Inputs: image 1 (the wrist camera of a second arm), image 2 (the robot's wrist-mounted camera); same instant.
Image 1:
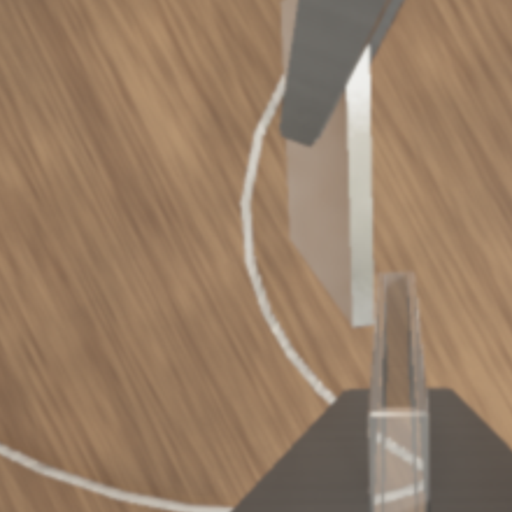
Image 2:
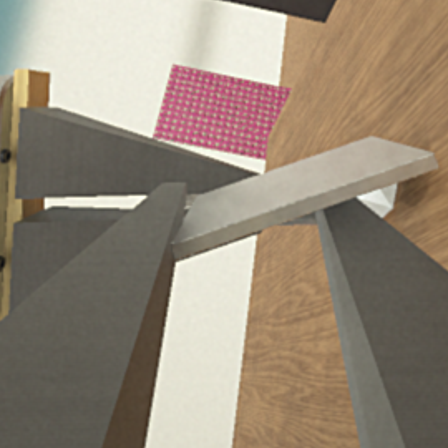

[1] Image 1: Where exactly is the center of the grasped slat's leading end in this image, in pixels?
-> (323, 273)
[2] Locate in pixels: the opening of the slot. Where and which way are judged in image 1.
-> (397, 323)
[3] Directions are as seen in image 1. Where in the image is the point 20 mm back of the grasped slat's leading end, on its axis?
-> (319, 162)
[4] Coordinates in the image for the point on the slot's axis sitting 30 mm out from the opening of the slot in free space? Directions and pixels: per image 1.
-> (394, 138)
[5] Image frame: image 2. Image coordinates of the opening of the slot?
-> (245, 213)
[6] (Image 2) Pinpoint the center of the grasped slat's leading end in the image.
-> (286, 170)
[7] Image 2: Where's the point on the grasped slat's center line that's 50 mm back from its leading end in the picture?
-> (306, 206)
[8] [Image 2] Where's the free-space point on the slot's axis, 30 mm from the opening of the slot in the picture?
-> (245, 241)
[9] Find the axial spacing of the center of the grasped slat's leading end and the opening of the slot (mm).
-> 4.8 mm
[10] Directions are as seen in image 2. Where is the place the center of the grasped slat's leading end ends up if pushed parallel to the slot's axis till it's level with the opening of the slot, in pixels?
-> (285, 168)
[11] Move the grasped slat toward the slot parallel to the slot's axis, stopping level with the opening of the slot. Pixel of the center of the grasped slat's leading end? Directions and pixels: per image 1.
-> (324, 299)
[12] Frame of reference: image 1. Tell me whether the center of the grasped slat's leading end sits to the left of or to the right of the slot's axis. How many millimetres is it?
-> Left, 12.4 mm
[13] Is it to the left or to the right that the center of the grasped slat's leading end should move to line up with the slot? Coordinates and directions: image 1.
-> Right
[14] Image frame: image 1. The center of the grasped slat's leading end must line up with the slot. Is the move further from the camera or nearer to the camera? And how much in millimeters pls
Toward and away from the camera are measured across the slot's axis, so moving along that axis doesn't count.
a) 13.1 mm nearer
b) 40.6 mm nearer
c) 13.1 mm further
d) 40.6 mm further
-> a
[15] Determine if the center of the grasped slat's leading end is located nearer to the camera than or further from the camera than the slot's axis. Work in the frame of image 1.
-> Further
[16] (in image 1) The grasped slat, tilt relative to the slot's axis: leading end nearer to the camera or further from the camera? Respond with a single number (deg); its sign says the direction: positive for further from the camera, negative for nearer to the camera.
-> 0
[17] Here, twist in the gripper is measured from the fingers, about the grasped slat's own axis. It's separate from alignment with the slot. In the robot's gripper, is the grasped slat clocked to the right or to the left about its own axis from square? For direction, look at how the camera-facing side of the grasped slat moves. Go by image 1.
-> Right
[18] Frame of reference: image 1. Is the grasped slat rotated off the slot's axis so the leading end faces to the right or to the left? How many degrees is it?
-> 0°
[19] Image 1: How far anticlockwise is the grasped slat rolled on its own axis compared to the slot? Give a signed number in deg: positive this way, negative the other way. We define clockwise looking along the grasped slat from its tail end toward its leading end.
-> 18
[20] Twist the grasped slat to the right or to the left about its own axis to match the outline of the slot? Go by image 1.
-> Left
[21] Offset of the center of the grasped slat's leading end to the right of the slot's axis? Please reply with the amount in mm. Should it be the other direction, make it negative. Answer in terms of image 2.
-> 12.2
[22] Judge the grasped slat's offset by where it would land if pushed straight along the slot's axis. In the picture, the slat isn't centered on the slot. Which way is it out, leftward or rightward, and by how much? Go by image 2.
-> Rightward, 12.2 mm
